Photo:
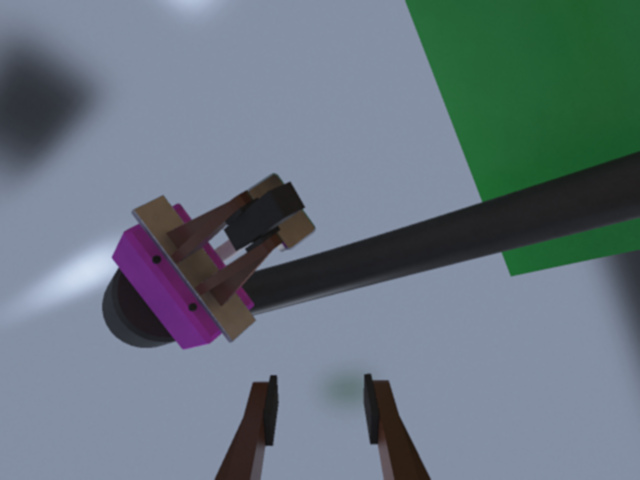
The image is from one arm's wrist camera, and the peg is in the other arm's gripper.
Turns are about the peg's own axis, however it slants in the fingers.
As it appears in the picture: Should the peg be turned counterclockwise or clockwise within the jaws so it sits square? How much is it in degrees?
counterclockwise, 6.4 deg

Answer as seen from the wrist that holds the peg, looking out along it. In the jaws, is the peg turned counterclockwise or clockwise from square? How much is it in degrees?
counterclockwise, 6.4 deg

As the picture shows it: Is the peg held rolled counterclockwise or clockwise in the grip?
clockwise

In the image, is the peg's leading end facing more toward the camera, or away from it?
toward

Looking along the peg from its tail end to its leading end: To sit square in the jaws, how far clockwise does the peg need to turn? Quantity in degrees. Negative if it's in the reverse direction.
6.4
